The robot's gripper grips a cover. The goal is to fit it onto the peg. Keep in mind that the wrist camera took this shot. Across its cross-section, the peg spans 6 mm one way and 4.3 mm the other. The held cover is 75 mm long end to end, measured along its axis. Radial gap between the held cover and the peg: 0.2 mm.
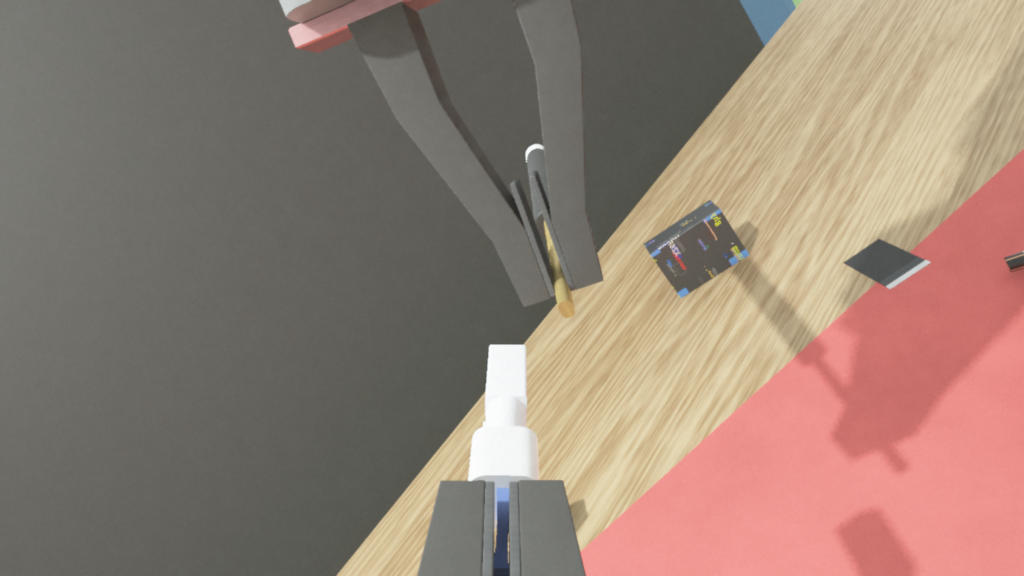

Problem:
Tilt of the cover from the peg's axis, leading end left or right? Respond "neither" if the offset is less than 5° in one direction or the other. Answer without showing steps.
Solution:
neither
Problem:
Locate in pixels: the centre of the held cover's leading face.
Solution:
(507, 362)
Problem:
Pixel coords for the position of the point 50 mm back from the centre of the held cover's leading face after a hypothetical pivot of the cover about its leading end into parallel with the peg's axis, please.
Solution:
(509, 486)
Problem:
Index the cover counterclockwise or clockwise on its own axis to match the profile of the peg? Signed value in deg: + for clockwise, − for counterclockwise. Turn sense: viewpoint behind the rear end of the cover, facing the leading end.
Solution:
-28.6
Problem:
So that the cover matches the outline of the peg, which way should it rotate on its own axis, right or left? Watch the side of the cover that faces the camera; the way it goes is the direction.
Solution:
left
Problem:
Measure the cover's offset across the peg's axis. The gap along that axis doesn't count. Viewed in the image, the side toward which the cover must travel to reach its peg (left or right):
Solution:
Right
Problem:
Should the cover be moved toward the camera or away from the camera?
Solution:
toward the camera
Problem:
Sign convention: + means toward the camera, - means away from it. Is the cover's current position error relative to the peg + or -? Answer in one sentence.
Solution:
The error is -.
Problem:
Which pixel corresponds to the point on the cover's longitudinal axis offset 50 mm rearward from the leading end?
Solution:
(503, 487)
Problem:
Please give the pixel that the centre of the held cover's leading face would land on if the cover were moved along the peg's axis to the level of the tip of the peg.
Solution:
(507, 346)
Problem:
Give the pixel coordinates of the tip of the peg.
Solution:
(566, 309)
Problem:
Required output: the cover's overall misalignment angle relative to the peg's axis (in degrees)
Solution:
1.5°
